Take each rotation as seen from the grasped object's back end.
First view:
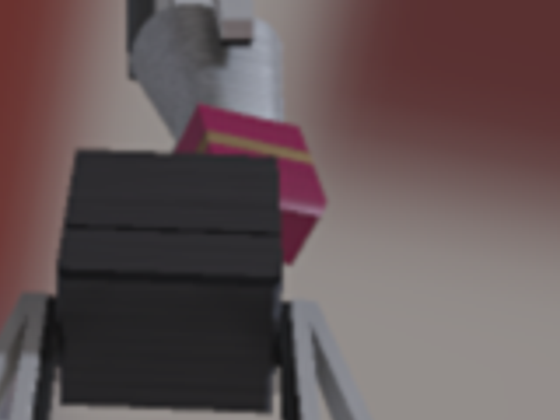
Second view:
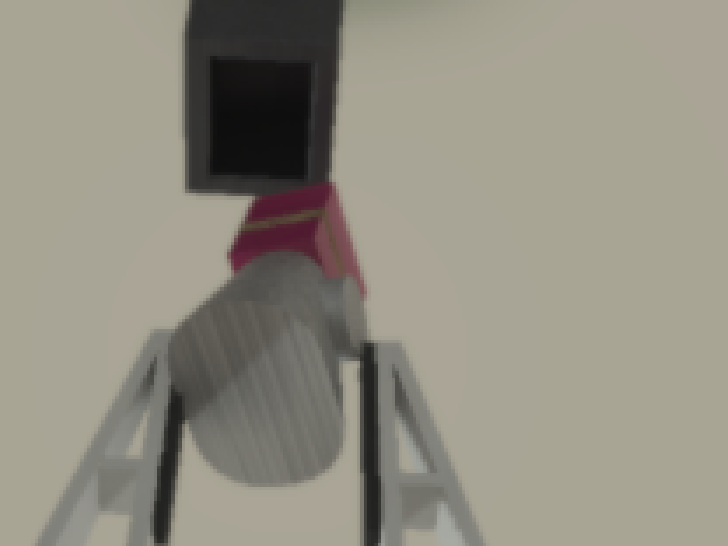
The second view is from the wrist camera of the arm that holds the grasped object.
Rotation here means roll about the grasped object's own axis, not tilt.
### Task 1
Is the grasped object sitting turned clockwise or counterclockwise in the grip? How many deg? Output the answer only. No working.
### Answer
counterclockwise, 19°
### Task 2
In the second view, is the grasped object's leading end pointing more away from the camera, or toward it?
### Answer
away
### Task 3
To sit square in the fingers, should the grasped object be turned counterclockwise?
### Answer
no
